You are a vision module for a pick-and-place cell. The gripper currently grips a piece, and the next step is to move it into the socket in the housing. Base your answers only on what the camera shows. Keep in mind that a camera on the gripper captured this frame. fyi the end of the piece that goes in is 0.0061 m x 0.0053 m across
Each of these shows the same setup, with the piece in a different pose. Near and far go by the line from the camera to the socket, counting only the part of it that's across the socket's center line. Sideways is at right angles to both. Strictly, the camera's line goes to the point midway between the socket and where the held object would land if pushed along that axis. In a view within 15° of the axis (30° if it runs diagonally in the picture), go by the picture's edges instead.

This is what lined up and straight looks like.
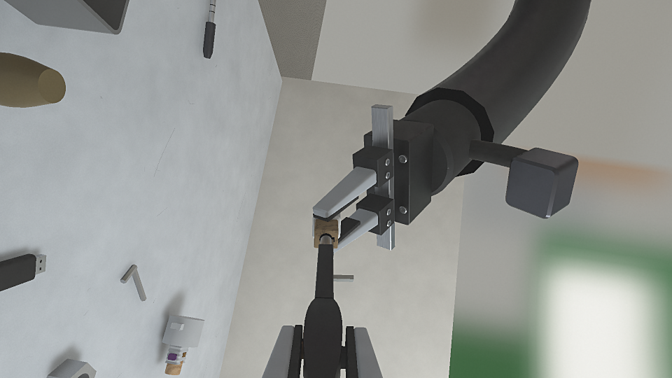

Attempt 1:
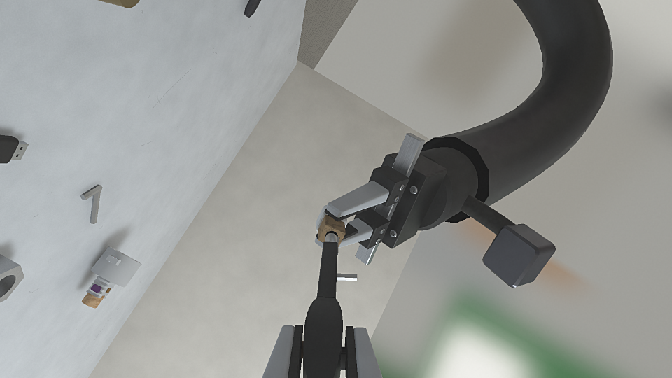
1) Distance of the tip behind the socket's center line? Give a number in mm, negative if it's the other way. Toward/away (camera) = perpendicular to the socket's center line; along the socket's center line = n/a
-3.7

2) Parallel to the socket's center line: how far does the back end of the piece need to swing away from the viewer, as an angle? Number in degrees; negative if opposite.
-1.1

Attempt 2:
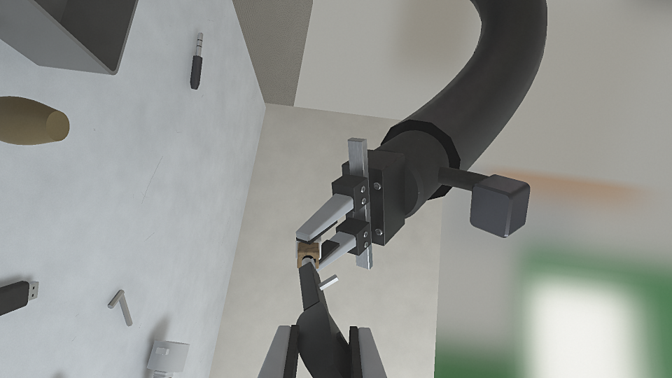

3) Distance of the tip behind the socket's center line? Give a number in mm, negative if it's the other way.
-6.8

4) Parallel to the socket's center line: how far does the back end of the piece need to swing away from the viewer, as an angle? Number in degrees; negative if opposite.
+6.4

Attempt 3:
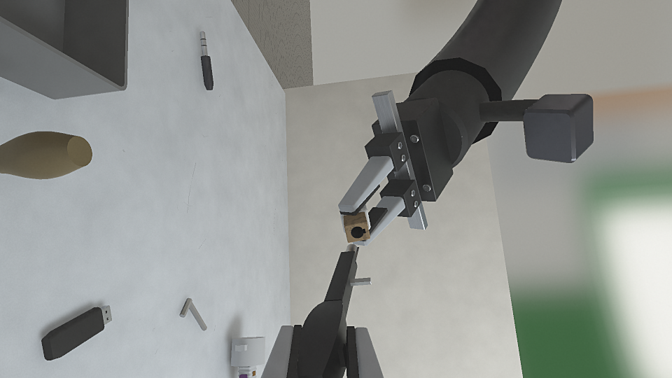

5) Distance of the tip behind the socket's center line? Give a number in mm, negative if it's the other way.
+4.3

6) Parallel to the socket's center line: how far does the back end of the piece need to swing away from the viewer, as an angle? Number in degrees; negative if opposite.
+4.7

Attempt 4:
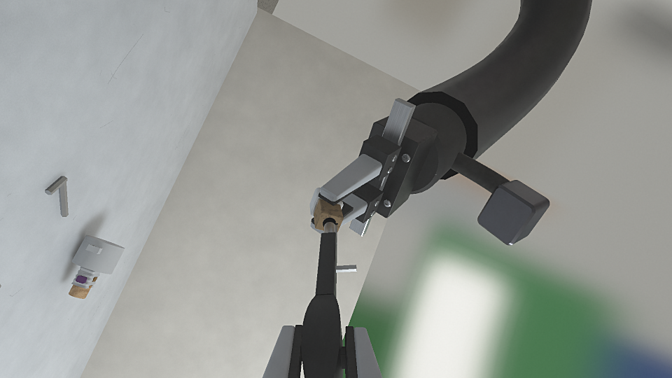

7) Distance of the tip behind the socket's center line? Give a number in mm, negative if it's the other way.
-0.1

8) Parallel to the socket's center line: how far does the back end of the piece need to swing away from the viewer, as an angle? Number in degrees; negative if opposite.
+3.0

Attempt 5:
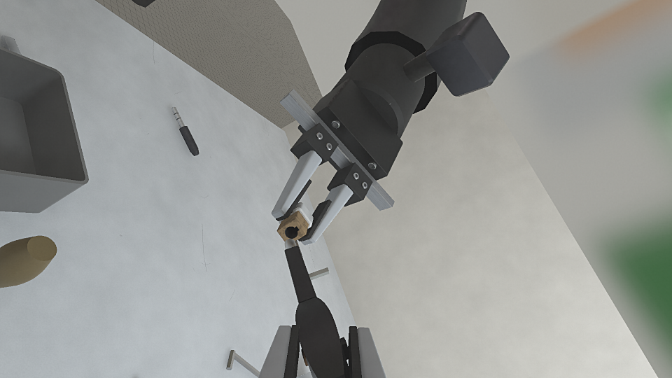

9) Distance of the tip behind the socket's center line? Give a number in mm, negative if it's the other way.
+2.1

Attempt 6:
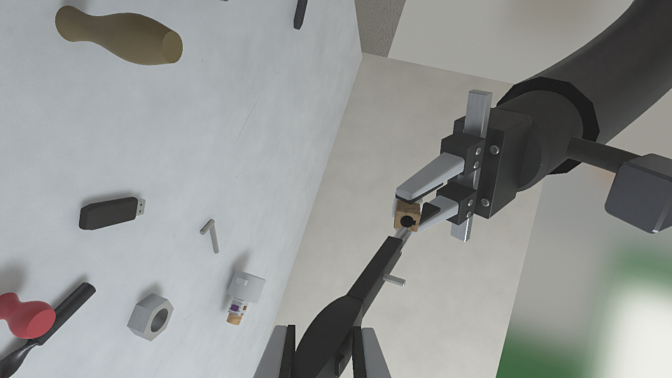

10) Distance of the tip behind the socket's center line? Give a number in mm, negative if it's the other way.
-0.8

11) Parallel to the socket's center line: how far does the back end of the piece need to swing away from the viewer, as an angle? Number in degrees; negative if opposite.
-3.7

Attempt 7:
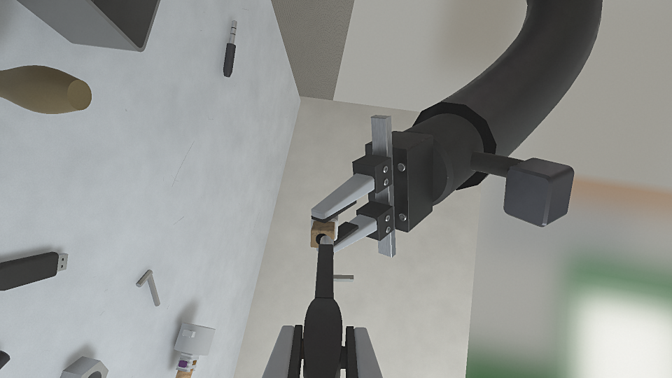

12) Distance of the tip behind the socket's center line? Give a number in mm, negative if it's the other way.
-3.6

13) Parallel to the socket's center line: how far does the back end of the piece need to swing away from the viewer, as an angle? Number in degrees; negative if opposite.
-2.5
